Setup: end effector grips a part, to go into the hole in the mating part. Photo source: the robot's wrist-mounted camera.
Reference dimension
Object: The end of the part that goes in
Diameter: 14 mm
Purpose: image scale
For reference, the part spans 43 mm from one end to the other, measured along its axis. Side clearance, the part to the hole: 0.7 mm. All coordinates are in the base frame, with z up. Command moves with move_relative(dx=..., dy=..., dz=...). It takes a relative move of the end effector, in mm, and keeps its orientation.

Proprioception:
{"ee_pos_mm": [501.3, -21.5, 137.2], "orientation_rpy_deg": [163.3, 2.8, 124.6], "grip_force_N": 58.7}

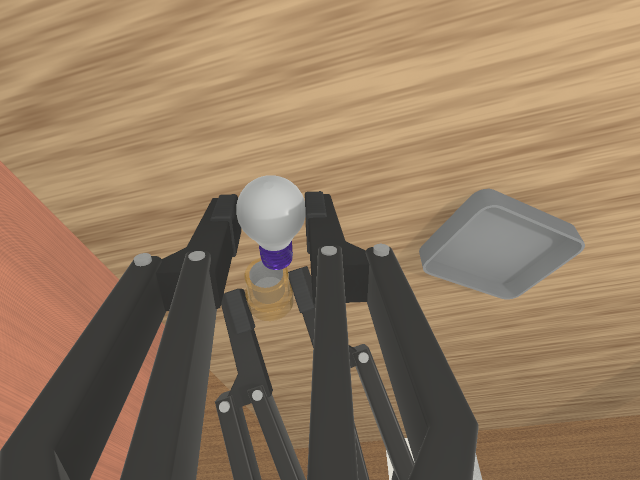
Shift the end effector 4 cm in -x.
move_relative(dx=-40.0, dy=0.0, dz=0.0)
